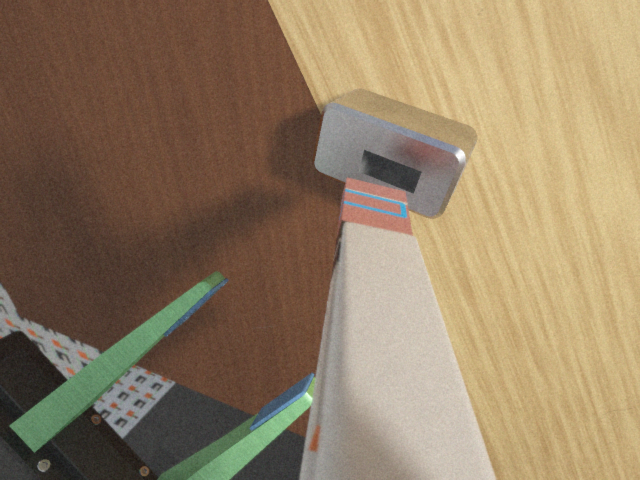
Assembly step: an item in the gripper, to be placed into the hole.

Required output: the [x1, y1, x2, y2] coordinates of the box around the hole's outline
[358, 149, 421, 193]
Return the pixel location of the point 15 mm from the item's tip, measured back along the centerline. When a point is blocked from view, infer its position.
(373, 214)
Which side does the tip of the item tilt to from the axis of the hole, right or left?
left
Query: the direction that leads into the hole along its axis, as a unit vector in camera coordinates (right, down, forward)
[0.44, -0.48, 0.76]
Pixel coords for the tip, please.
(373, 192)
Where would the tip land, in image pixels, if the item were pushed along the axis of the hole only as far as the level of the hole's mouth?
(391, 171)
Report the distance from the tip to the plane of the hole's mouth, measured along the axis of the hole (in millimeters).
19 mm
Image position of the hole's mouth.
(388, 171)
